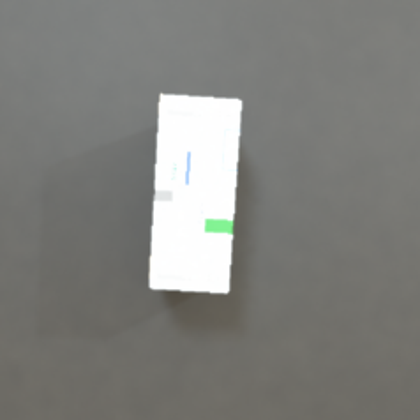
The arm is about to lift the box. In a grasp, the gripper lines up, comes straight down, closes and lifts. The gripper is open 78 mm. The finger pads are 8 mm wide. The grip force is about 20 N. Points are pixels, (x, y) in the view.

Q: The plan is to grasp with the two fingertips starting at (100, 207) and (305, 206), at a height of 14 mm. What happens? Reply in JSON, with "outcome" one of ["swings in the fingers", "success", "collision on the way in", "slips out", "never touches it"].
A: {"outcome": "success"}
